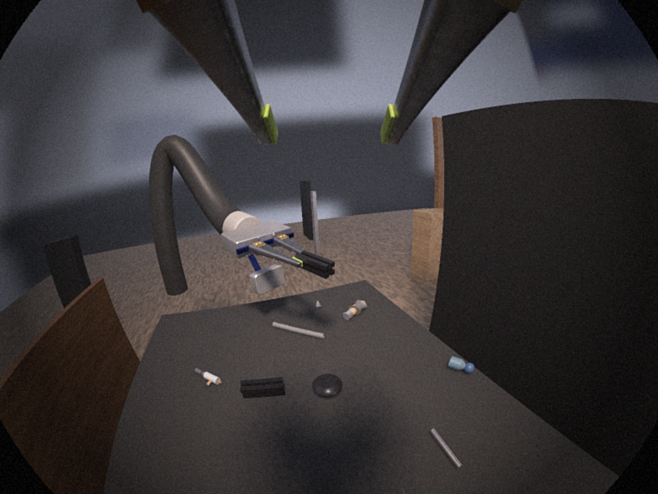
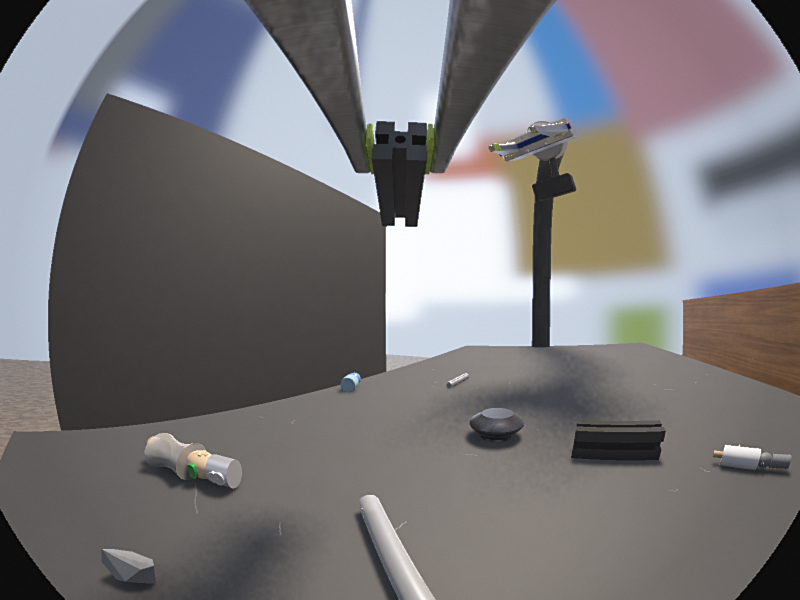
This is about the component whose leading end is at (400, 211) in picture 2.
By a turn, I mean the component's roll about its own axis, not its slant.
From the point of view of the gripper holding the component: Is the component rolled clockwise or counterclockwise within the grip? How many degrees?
clockwise, 3 degrees
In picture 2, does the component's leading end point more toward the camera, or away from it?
away
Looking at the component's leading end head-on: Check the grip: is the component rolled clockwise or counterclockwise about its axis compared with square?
counterclockwise
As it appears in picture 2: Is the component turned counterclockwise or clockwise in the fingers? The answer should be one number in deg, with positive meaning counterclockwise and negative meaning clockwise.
-3
